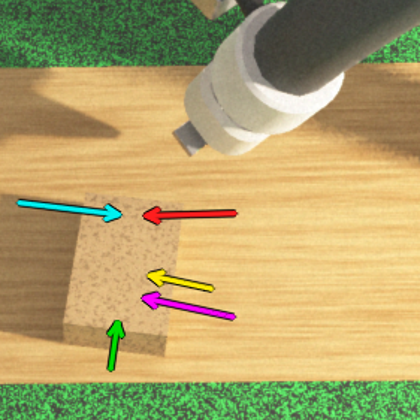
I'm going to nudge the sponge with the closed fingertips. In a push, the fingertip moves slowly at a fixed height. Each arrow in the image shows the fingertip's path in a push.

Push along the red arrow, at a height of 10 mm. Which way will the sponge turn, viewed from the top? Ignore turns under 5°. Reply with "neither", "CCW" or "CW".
CCW
